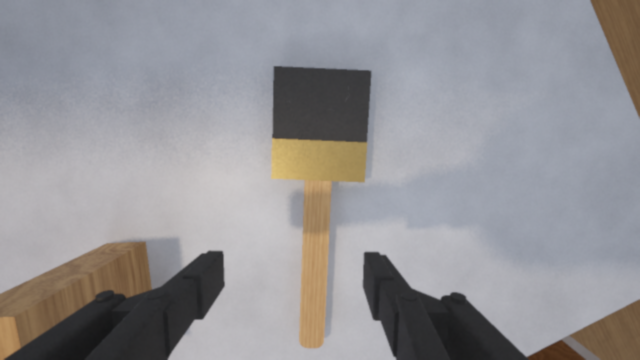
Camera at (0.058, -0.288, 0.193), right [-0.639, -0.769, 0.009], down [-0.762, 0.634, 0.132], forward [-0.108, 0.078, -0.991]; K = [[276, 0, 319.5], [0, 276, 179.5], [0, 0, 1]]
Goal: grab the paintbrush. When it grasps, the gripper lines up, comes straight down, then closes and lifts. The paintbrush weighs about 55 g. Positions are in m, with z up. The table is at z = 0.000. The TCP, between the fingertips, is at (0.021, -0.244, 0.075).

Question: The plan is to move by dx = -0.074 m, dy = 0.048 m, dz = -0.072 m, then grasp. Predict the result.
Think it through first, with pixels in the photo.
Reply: Open fingertips: (275, 335) and (358, 335)
Their height above the table: 0.002 m
Way in: clear.
The fingers overlap it by 0.010 m from their tips.
Width at the pads: 0.017 m
Once gripped, the pads press on it head-on.
Weight: about 55 g
Center of mass: (318, 178), 0.118 m horizontally from the middle of where it's gripped
The pads can hold that.
Answer: It's held firmly, and lifts cleanly.

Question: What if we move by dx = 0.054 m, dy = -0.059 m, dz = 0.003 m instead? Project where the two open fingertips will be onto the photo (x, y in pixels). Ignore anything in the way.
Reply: (240, 84) and (394, 86)

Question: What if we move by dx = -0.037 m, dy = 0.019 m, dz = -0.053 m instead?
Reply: (267, 290) and (361, 291)

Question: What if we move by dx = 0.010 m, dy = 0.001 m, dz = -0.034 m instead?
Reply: (230, 229) and (339, 230)

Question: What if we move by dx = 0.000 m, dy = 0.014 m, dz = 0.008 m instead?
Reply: (193, 297) and (340, 298)

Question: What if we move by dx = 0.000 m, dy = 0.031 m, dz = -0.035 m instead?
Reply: (205, 273) and (311, 274)

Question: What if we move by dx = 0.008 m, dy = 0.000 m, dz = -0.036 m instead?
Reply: (236, 230) and (343, 231)

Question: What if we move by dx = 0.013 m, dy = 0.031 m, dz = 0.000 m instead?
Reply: (153, 288) and (291, 289)

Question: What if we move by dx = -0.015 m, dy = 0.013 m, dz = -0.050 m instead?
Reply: (251, 262) and (349, 263)
